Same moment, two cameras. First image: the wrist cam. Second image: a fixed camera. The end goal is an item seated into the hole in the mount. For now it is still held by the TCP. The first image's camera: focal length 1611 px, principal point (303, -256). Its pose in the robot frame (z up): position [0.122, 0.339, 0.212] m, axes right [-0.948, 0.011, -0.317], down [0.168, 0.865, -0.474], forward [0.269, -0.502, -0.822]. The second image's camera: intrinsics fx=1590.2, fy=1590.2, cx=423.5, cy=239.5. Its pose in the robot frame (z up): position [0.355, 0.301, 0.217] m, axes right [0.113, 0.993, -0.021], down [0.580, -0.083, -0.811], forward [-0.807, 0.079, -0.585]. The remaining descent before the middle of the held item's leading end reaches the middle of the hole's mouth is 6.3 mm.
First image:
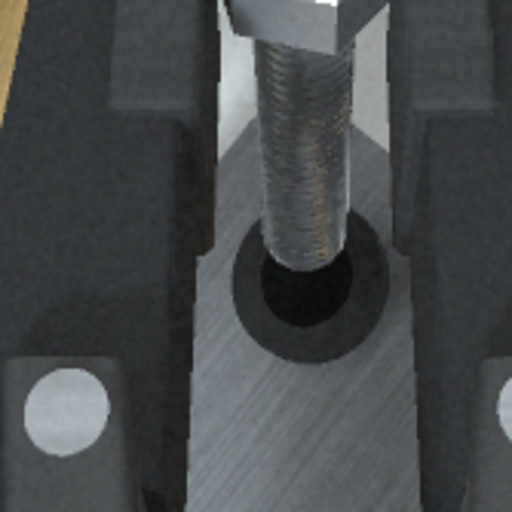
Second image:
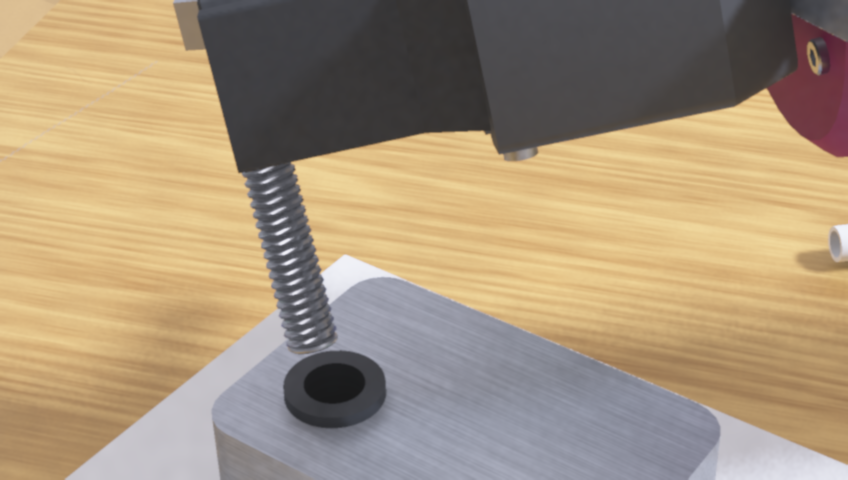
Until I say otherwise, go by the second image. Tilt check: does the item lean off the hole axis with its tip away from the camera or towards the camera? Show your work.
If it were straight, the item would be seen about 51° from end-on
It's seen about 69° from end-on
Its tail end leans 69 - 51 = 18° away from the camera, so its tip points towards the camera
=> Towards
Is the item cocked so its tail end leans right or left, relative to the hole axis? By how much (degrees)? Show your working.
Tip at (313, 344)
20 mm back along its center line: (281, 219)
If it were straight, that would be at (304, 235)
The difference has a component of 22.7 px left
At about 6.98 px/mm, that's 22.7 / 6.98 = 3.3 mm
Its tail end leans asin(3.3 / 20) = 9° that way, so its tip points right
=> Left, 9°
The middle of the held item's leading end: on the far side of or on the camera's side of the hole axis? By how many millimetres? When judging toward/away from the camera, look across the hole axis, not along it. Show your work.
The second image: tip at (313, 344), hole at (334, 383)
The first image: tip at (304, 232), hole at (306, 276)
Let g be the gap along the axis, d the offset away from the second image's camera, and s the offset to the right in the second image
s ≈ -2.7 mm
In the second image it looks 6.0 mm out along the axis: 0.76 g + 0.65 d = 6.0
In the first image it looks 2.2 mm out along the axis: 0.37 g - 0.78 d - 0.5 s = 2.2
Solving: g = 6.3 mm, d = 1.9 mm
=> Far side, 1.9 mm
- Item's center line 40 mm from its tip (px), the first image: (304, 21)
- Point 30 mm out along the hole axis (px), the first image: (190, 203)
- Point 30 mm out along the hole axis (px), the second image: (322, 220)
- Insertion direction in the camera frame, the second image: [0.02, 0.81, 0.59]
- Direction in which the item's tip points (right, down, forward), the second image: [0.21, 0.93, 0.31]
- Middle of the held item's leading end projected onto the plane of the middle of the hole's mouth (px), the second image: (315, 376)
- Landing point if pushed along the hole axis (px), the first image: (324, 246)
